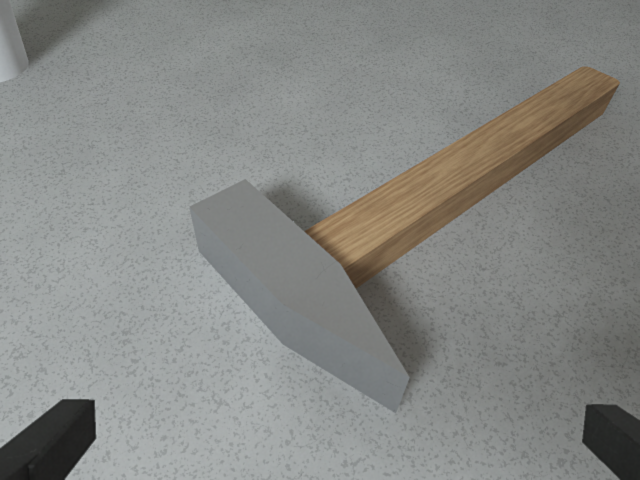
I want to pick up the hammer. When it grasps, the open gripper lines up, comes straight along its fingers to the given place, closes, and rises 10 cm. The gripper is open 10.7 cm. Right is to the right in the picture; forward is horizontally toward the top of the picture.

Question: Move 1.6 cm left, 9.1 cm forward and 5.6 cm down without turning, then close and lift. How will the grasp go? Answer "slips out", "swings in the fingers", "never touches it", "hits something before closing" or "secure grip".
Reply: slips out
